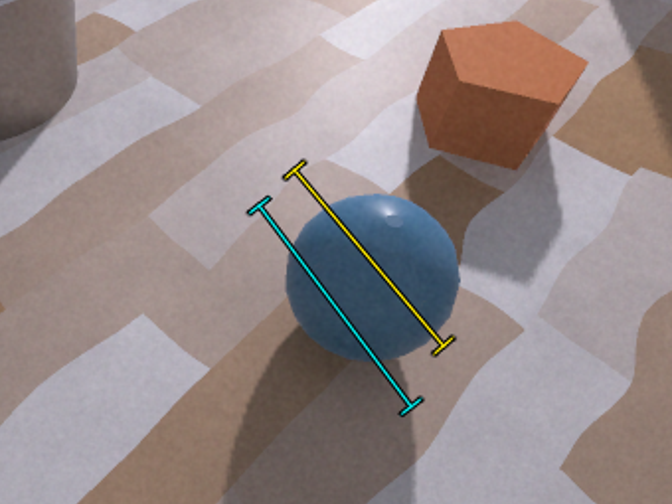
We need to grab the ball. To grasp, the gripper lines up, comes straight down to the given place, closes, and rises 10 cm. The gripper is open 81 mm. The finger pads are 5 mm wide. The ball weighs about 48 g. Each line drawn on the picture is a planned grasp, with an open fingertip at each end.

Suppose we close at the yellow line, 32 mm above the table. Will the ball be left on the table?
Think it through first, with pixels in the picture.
Open fingertips: (294, 170) and (443, 345)
Way in: clear.
The fingers overlap it by 22 mm from their tips.
Width at the pads: 51 mm
Once gripped, the pads press on it about 10° from head-on.
Weight: about 48 g
Center of mass: (368, 278), 1 mm horizontally from the middle of where it's gripped
The pads can hold that.
Answer: No
